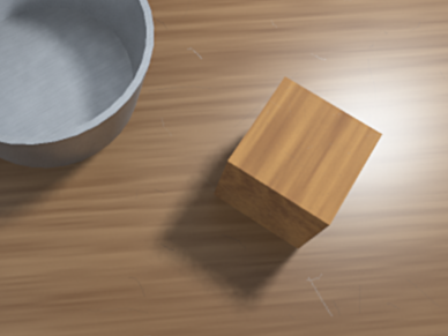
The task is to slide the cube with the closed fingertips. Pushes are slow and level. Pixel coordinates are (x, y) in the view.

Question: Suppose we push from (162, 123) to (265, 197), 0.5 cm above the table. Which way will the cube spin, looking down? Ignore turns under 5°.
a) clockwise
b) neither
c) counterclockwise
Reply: c
